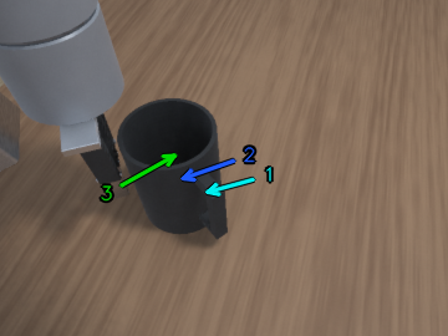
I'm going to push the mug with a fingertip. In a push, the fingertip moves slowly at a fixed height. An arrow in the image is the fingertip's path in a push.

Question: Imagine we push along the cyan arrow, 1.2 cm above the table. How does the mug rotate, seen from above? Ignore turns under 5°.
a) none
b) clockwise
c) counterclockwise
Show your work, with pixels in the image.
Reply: The push goes from [253, 179] to [207, 192].
In the image, it goes mostly left.
The center of mass is at [181, 178]. Projected to the push's height, it's at [185, 197].
The push's line passes through the center of mass.
Pushing left, through the center of mass, slides it with almost no turn.
Answer: a
